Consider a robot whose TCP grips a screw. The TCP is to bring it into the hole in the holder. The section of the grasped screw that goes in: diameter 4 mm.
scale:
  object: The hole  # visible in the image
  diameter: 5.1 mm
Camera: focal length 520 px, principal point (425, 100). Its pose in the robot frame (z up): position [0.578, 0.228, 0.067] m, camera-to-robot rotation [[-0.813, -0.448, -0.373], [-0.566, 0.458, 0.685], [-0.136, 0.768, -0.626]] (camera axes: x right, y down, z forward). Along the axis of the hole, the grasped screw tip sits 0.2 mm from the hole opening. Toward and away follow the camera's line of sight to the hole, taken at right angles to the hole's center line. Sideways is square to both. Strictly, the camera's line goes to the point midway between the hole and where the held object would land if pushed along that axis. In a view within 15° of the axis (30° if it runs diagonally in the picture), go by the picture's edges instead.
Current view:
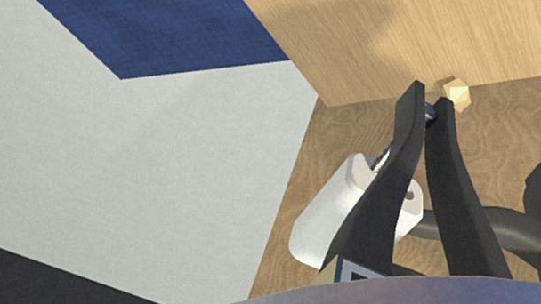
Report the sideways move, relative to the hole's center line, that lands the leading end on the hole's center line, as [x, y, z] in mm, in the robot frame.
[-10.3, -0.9, 2.9]

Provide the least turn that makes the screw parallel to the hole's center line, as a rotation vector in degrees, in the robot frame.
[0, 0, 0]

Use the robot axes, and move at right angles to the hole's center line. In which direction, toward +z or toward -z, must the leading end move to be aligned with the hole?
+z

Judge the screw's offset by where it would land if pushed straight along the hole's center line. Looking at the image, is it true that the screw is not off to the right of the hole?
Yes

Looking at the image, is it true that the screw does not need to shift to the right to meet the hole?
No

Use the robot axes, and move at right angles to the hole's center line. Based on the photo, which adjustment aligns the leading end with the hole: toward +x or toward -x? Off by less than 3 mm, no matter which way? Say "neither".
-x

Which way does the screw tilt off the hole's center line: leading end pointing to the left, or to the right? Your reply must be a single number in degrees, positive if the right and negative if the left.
0

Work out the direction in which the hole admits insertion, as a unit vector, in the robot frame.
[0.00, 0.95, 0.30]
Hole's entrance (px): (406, 192)
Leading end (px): (375, 169)
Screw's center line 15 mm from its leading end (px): (406, 134)
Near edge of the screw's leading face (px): (372, 172)
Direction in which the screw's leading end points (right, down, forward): [-0.58, 0.67, 0.47]
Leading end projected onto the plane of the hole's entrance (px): (375, 170)
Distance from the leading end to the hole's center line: 10.7 mm
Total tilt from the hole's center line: 0°
